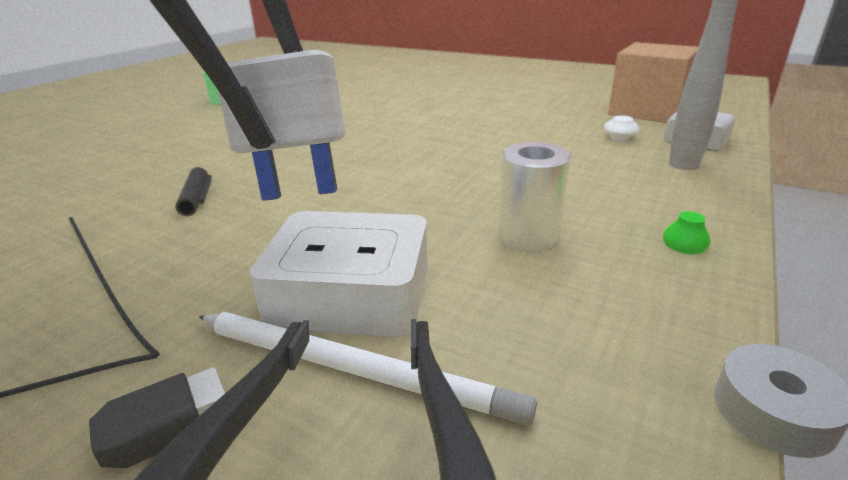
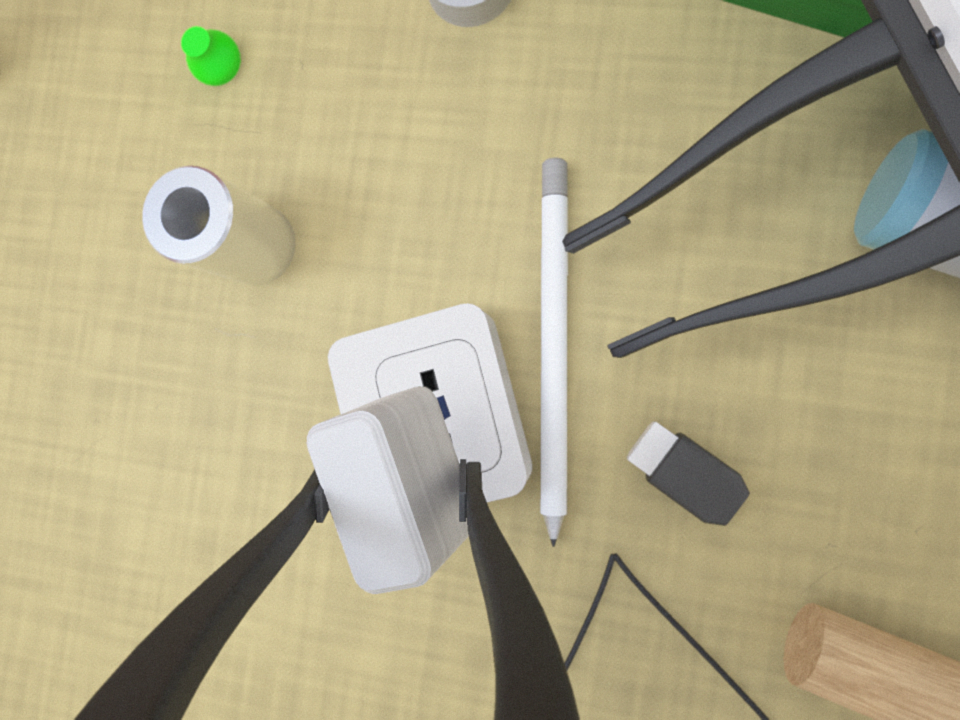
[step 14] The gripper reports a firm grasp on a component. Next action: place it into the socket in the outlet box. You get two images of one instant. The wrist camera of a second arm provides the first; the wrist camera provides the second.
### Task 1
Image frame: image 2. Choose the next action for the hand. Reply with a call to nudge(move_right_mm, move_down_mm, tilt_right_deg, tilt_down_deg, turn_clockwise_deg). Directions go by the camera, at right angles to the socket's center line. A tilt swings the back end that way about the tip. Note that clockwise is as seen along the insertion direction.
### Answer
nudge(-11.5, -7.3, 13, -11, 3)
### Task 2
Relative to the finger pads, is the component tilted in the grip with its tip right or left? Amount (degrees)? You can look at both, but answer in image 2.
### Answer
right, 22 degrees
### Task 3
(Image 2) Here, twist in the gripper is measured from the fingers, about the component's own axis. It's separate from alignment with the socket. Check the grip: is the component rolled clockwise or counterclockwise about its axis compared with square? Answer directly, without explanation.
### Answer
counterclockwise
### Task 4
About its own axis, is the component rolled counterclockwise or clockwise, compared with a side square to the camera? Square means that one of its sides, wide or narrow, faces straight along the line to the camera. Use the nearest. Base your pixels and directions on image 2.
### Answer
clockwise
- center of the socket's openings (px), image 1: [340, 249]
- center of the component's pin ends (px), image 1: [299, 196]
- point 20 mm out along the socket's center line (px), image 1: [335, 206]
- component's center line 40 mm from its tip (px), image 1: [278, 85]
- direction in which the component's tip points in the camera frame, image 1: [0.12, 0.96, 0.25]
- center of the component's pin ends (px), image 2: [454, 443]
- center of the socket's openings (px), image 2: [437, 413]
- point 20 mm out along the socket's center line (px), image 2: [422, 416]
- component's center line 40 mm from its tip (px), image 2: [383, 492]
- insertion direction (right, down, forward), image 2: [0.15, 0.04, 0.99]
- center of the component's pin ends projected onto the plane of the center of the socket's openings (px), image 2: [471, 435]
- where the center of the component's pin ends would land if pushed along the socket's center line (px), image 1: [310, 260]
